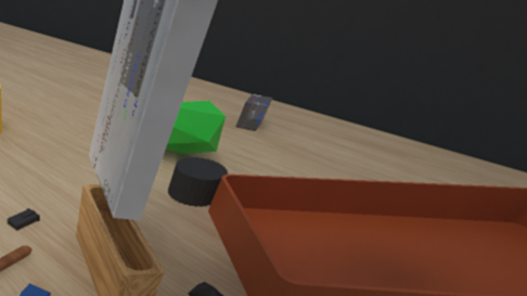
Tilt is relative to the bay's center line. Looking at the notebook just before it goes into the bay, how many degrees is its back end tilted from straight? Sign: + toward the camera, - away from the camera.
-8°
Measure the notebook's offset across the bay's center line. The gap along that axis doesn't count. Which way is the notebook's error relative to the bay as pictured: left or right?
Left
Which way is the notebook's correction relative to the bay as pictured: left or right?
Right
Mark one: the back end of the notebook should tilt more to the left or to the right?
left
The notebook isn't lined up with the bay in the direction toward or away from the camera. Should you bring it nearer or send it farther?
Farther
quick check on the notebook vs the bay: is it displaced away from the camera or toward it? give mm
toward the camera, 4 mm
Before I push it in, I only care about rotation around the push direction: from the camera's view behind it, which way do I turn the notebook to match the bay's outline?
Counterclockwise
